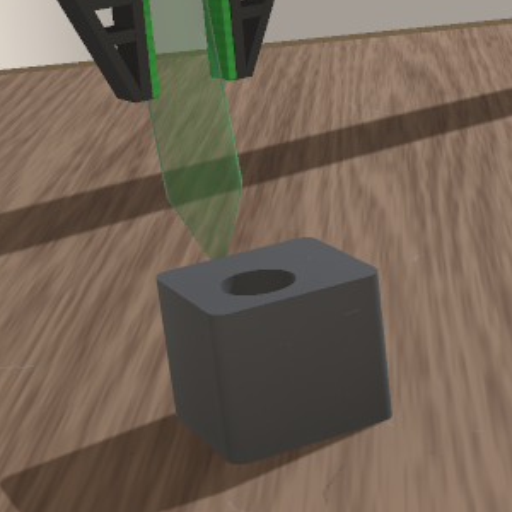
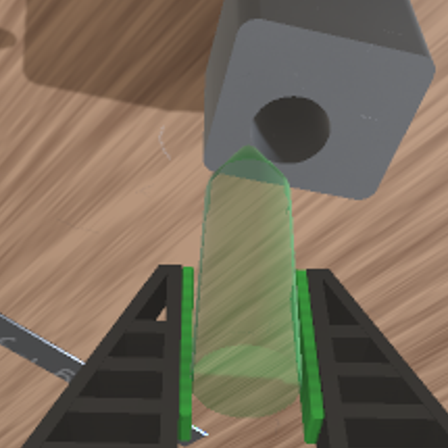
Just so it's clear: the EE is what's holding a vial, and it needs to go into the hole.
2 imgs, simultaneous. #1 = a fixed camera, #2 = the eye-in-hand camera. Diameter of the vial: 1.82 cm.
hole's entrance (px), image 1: (257, 282)
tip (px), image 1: (218, 256)
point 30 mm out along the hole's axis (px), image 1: (242, 163)
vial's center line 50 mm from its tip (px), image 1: (176, 51)
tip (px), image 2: (248, 153)
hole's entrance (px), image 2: (290, 131)
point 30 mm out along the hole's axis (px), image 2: (299, 213)
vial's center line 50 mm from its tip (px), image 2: (246, 305)
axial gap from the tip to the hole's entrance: 9.6 mm
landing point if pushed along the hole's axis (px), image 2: (247, 129)
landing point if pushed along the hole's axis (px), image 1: (223, 293)

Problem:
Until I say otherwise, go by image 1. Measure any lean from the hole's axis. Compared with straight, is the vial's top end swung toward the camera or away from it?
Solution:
The top end is swung away from the camera.

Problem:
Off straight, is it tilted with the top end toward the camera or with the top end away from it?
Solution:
Top away

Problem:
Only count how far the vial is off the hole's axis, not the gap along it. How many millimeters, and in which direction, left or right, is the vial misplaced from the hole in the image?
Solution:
8.6 mm, left

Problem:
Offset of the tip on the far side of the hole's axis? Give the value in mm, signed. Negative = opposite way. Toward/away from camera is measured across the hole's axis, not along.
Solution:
-5.4

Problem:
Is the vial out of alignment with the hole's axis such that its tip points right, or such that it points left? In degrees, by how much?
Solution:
right, 3.6°

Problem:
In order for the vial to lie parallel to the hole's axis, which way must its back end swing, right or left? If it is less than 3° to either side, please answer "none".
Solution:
right

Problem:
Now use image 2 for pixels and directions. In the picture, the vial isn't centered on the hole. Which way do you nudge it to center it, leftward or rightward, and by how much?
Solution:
Rightward, 10.1 mm

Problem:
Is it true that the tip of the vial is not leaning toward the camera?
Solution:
Yes
